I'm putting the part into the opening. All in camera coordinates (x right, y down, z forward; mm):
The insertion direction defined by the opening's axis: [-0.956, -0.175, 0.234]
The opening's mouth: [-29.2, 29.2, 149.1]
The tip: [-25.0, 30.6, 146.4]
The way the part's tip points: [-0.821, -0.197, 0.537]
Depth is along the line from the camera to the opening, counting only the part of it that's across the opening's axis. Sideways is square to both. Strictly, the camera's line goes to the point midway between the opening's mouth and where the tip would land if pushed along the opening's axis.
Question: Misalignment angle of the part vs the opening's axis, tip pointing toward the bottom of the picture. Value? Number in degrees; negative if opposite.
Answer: -7.1

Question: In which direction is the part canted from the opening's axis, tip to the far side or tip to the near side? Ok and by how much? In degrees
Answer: far side, 17.8°

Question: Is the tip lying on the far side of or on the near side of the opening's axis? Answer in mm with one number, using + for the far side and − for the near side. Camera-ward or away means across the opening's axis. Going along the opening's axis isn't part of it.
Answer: -1.4

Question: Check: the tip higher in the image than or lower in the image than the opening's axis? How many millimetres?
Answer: lower, 1.0 mm
